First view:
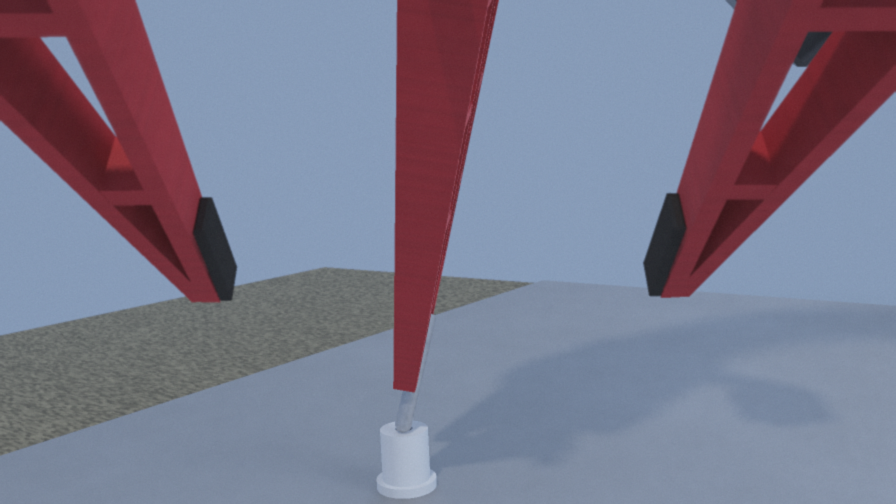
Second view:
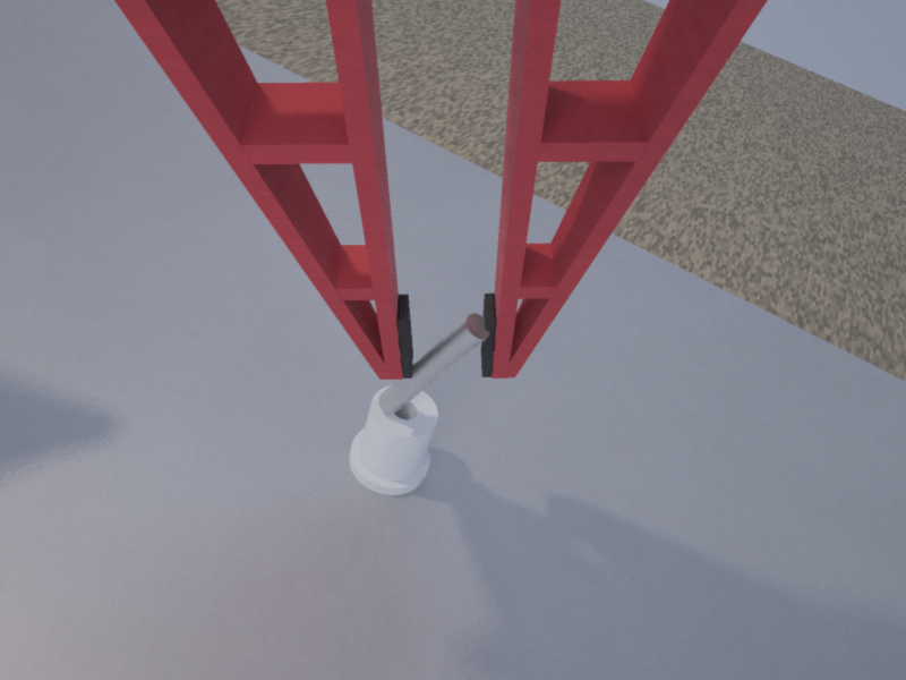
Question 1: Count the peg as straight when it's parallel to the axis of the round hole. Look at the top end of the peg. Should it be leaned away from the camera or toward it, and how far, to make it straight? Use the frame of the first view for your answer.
Toward the camera, 15 degrees
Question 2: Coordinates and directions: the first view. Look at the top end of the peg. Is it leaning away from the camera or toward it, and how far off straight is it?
Away from the camera, 15 degrees
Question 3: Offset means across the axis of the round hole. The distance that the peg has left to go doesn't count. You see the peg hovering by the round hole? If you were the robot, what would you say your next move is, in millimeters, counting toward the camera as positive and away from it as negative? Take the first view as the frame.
-4.5 mm
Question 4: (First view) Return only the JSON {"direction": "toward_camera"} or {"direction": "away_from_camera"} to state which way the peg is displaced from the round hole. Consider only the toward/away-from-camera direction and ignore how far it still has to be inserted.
{"direction": "toward_camera"}
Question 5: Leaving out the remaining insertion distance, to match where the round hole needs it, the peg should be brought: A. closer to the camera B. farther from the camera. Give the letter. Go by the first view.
B
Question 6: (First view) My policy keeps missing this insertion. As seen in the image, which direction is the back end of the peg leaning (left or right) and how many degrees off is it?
Right, 16 degrees
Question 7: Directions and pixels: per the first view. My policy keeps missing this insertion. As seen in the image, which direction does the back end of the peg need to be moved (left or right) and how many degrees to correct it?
Left, 16 degrees
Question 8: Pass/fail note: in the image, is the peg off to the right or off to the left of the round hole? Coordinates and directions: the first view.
Off to the left
